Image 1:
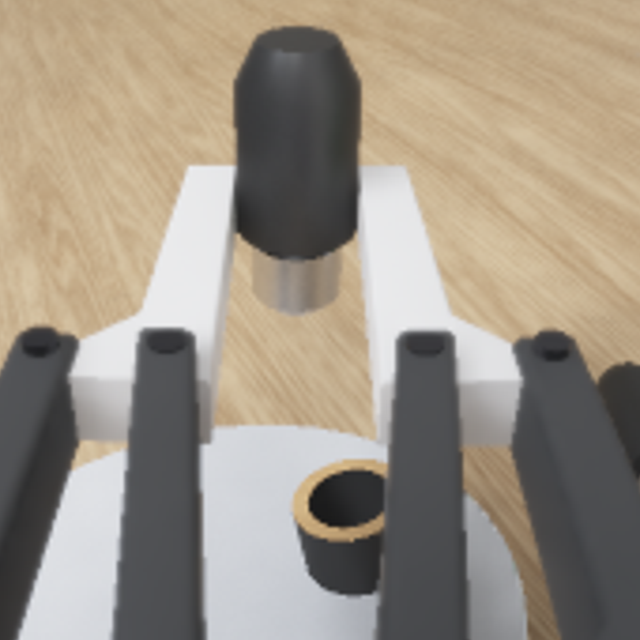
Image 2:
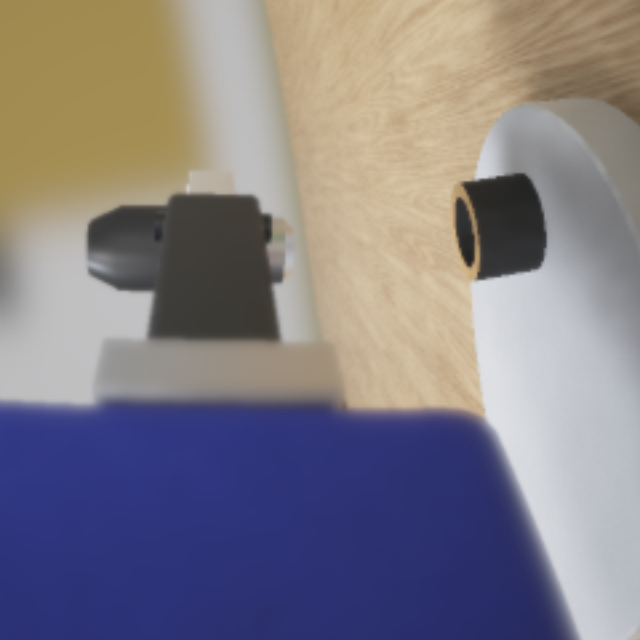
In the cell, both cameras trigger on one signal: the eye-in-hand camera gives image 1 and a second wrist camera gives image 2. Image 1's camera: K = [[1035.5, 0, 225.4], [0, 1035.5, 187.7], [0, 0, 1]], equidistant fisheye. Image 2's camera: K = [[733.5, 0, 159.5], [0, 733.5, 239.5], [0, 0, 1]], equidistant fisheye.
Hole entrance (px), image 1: (350, 497)
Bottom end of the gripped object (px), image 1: (296, 298)
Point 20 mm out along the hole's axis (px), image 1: (332, 413)
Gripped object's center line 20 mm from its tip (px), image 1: (297, 192)
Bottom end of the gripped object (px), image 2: (291, 250)
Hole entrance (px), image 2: (464, 232)
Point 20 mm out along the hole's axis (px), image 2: (375, 246)
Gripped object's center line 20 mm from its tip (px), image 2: (203, 249)
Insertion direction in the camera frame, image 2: [0.98, -0.16, -0.15]
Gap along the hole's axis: 3.78 cm
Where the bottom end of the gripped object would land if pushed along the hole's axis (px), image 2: (452, 224)
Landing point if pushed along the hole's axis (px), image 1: (333, 465)

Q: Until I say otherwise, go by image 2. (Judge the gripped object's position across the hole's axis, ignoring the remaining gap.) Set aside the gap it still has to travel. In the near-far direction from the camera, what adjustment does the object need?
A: Move it nearer the camera.

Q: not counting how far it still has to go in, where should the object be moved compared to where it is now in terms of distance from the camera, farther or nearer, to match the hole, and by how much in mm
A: nearer, 9.9 mm

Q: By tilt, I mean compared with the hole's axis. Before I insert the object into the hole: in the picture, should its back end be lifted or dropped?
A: Dropped

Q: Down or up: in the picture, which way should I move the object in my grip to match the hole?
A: down

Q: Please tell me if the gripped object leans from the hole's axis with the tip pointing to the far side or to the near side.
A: Far side
